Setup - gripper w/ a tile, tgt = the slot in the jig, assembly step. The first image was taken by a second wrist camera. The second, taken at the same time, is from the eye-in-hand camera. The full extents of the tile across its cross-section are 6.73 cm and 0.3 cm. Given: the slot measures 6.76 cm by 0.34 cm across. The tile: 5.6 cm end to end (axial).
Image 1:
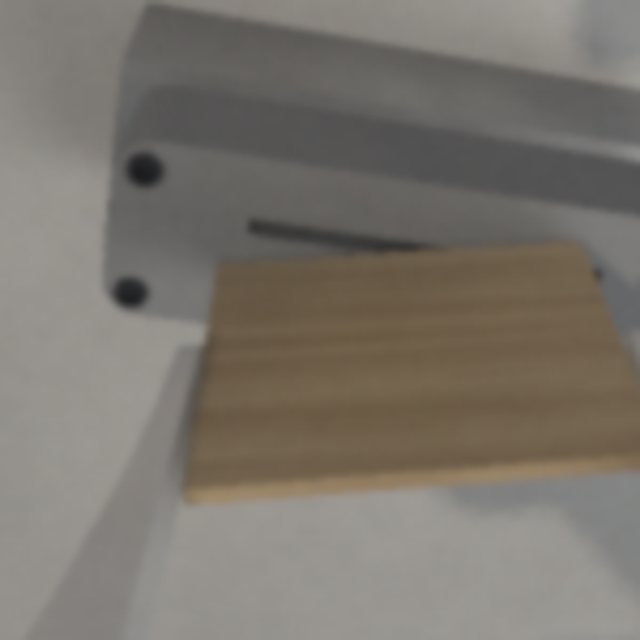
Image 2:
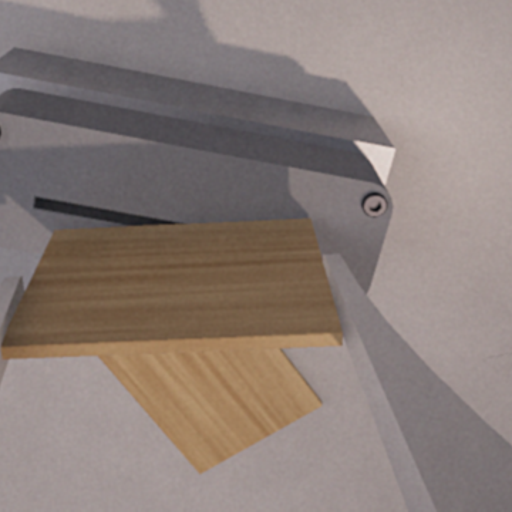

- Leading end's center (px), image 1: (400, 258)
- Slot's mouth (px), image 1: (429, 253)
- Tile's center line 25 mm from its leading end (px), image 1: (410, 341)
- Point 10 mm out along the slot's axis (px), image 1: (434, 284)
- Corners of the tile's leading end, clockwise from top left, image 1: (216, 263), (580, 239), (579, 253), (218, 277)
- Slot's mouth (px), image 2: (161, 226)
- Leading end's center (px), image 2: (182, 229)
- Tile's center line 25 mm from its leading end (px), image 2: (177, 273)
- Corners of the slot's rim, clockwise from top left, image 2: (35, 197), (287, 243), (285, 254), (33, 208)
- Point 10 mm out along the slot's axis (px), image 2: (158, 242)
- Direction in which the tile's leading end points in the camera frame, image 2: [0.01, -0.34, 0.94]
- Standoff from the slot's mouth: 1 mm
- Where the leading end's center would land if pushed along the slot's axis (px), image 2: (182, 226)
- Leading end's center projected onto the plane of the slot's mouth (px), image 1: (399, 253)
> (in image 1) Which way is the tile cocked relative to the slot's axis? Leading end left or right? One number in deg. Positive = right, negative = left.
0
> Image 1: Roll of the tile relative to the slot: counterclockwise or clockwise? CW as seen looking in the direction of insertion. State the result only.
Counterclockwise
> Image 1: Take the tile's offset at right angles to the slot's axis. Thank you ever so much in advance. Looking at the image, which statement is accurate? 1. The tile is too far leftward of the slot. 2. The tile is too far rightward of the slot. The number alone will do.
1
